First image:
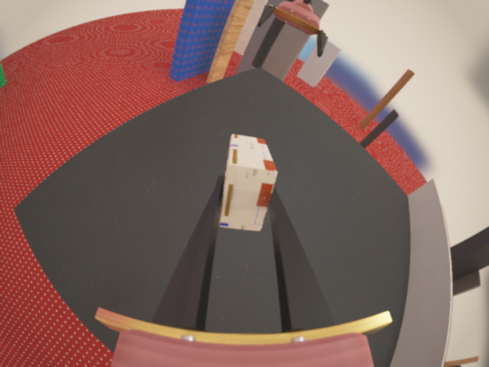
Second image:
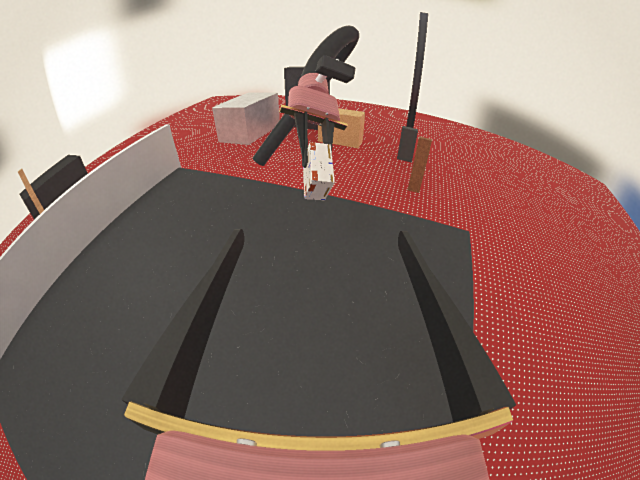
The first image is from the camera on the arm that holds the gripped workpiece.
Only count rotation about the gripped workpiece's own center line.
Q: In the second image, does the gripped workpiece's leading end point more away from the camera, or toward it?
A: toward
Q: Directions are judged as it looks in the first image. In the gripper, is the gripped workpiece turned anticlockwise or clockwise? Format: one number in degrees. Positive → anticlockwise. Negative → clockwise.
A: -9
